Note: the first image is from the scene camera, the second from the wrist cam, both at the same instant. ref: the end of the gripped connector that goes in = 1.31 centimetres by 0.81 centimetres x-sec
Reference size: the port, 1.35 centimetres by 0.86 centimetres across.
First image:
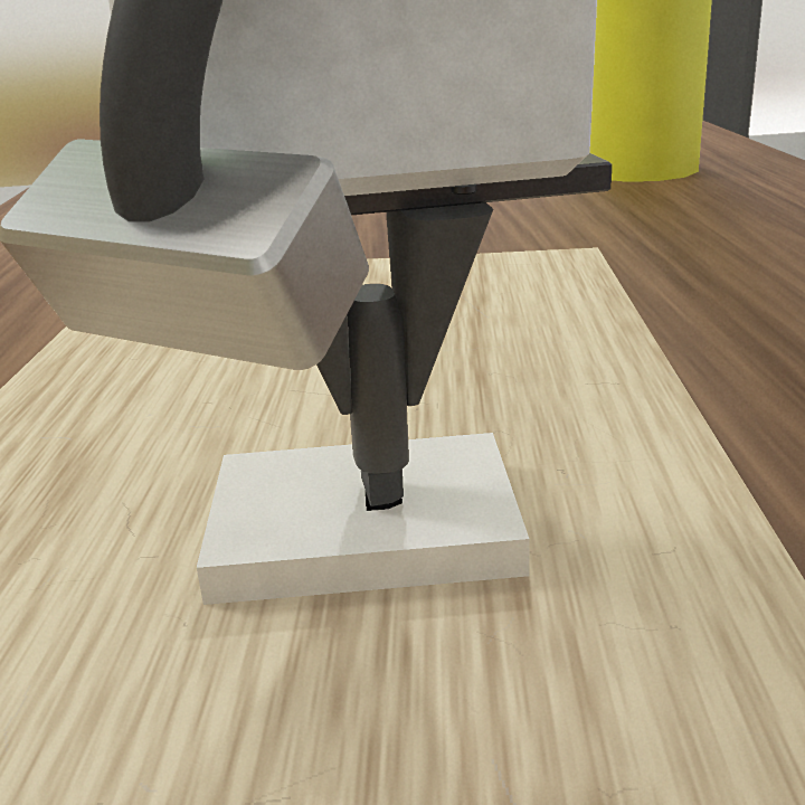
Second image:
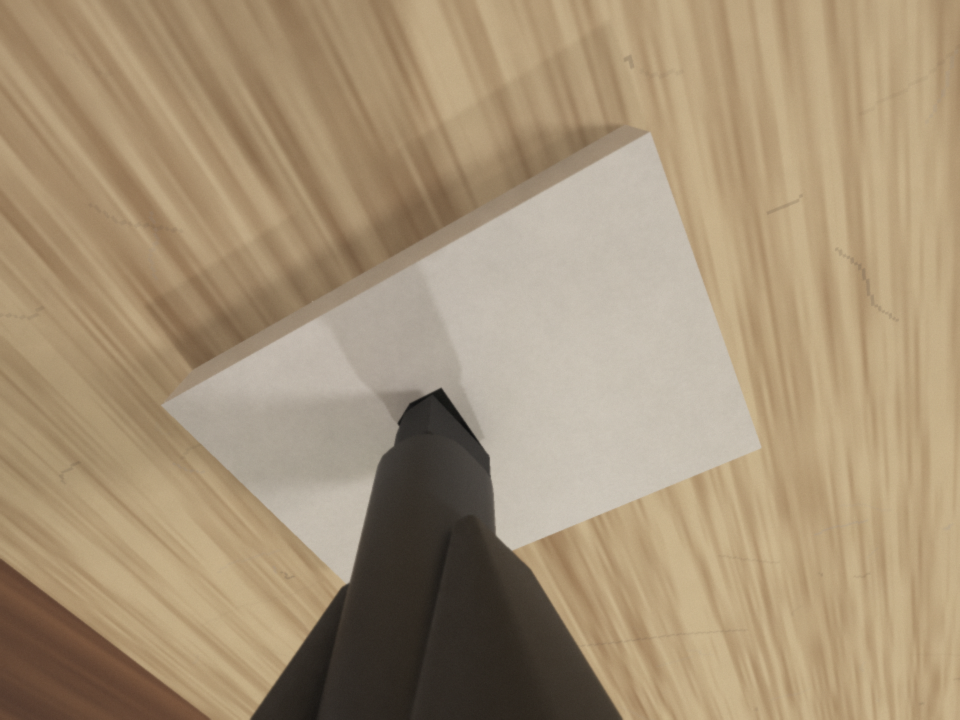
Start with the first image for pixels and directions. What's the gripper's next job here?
Turn the gripped connector 8° clockwise, as seen from its tail end. Then slide it straight in.
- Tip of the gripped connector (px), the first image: [382, 489]
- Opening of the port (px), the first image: [383, 494]
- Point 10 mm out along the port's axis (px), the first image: [380, 457]
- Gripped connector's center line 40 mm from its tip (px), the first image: [373, 331]
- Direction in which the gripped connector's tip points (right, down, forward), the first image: [0.04, 0.90, 0.44]
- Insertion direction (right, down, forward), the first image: [0.06, 0.90, 0.42]
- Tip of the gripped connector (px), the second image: [439, 439]
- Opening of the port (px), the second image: [439, 434]
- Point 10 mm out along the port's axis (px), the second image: [437, 481]
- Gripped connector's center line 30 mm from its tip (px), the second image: [422, 639]
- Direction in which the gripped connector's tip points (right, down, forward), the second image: [-0.02, -0.47, 0.88]
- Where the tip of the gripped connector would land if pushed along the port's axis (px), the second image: [439, 433]
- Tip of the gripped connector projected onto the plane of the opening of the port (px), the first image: [383, 494]
